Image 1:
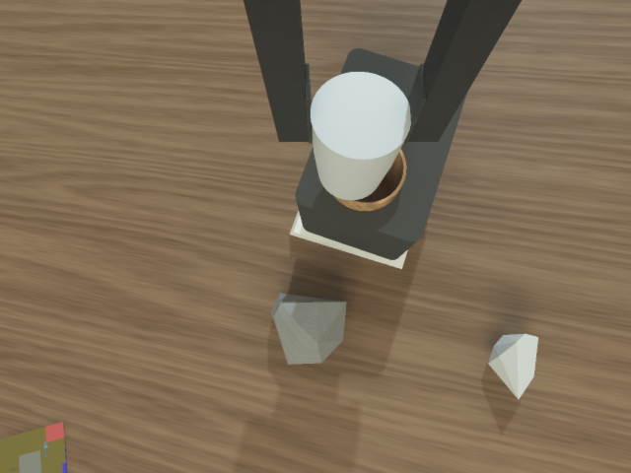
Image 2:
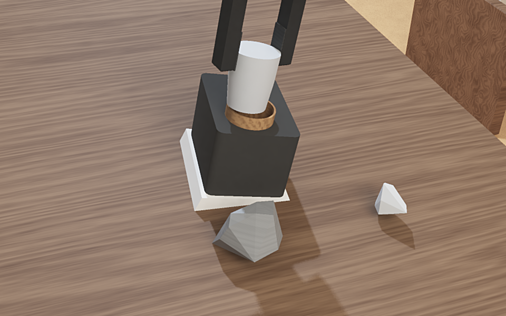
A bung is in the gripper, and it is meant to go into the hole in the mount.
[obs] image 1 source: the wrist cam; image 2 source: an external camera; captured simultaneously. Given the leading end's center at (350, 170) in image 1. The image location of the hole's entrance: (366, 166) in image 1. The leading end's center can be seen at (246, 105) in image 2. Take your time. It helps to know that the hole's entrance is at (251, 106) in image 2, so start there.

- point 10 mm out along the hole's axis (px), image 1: (368, 157)
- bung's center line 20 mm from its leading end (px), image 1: (354, 145)
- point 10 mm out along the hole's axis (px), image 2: (254, 93)
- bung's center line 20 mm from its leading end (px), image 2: (251, 77)
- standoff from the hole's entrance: 3.9 mm
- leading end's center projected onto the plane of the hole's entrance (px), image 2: (245, 110)
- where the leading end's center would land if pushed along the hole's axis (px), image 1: (349, 174)
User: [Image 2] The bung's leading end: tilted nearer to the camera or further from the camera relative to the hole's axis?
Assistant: nearer
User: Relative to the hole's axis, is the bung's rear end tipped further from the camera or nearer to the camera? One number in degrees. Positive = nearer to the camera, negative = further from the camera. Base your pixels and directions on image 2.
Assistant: -6
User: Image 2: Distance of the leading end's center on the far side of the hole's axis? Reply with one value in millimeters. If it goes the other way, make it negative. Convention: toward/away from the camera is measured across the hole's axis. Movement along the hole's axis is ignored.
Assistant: -7.0
